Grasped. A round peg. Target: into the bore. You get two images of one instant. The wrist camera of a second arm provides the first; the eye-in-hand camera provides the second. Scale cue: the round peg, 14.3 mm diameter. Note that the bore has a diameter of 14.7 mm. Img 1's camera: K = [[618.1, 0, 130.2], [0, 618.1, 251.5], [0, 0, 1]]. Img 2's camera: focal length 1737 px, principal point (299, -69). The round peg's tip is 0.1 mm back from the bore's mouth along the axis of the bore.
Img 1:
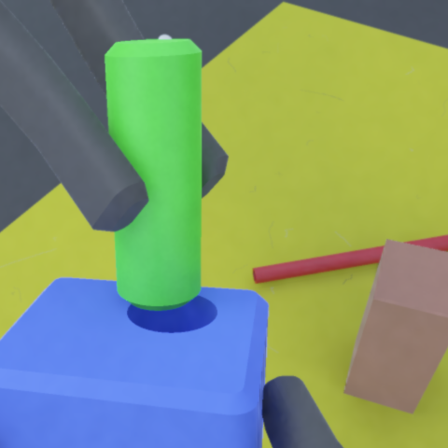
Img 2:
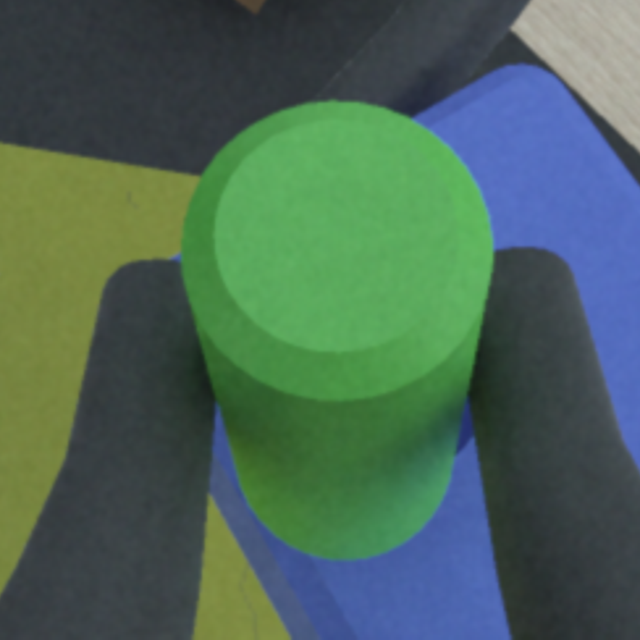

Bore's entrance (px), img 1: (172, 311)
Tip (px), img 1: (159, 296)
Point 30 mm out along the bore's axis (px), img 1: (168, 125)
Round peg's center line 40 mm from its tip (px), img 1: (153, 50)
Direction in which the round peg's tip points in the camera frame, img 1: [0.04, 0.93, 0.36]
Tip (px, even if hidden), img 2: (343, 451)
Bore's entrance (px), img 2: (380, 372)
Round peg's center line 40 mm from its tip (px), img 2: (336, 241)
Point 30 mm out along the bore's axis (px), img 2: (385, 212)
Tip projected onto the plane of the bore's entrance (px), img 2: (343, 451)
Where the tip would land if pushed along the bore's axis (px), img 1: (159, 296)

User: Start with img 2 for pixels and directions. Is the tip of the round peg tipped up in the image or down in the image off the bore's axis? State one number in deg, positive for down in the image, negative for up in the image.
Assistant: 0

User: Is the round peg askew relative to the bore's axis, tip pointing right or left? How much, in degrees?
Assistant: 0 degrees

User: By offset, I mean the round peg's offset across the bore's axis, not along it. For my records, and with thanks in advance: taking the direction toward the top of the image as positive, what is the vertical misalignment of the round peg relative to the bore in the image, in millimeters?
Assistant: -5.2 mm

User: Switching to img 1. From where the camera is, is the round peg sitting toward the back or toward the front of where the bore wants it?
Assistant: back

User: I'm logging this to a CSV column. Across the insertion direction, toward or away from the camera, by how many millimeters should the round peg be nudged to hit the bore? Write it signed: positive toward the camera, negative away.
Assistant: 5.4
